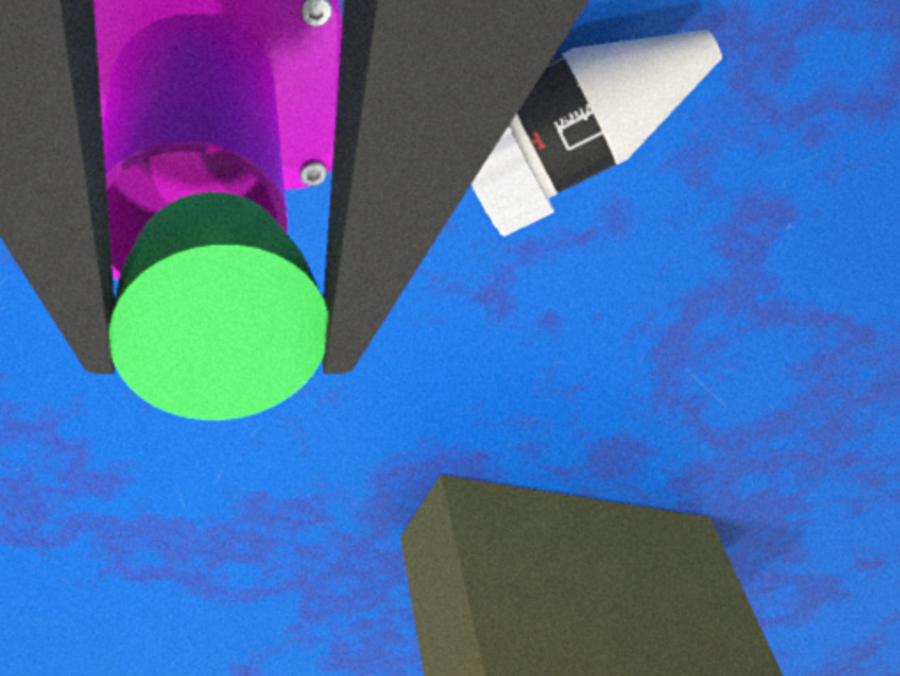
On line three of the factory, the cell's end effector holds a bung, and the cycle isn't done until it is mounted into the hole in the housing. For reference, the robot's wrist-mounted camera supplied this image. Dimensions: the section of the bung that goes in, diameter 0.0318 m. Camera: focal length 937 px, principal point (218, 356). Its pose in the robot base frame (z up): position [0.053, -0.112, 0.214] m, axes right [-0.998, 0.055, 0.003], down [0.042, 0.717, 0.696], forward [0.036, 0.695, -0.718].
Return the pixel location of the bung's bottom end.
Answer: (210, 259)
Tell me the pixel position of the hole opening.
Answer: (187, 230)
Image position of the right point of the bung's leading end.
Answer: (285, 258)
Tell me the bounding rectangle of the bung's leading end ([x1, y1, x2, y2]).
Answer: [134, 192, 285, 320]
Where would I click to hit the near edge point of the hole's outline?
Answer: (188, 151)
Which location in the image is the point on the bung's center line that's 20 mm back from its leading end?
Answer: (218, 329)
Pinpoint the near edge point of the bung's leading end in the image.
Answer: (212, 191)
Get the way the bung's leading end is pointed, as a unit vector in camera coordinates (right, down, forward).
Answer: [-0.07, -0.63, 0.78]
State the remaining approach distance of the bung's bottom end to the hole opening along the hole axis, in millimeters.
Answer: 10.6 mm
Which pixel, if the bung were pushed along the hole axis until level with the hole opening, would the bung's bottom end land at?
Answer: (210, 222)
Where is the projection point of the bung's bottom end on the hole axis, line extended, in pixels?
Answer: (186, 267)
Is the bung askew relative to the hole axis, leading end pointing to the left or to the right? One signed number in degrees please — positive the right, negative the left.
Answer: -4
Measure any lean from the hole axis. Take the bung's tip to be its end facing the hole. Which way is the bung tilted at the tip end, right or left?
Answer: Left
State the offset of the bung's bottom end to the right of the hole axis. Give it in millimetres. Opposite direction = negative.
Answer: 4.1
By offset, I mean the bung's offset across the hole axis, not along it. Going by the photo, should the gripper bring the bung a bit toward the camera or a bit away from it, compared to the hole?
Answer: A bit away from the camera, 1.8 mm.
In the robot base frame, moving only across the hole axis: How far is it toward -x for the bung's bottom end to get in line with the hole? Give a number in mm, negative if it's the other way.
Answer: -4.3
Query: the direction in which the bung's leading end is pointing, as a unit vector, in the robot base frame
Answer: [0.07, 0.09, -0.99]
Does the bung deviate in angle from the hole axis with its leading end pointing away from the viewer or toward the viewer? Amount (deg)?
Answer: Away, 5 degrees
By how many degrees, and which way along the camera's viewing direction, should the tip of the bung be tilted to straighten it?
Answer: 5° toward the camera
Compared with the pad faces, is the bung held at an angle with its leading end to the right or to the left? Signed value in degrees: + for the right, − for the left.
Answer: -4
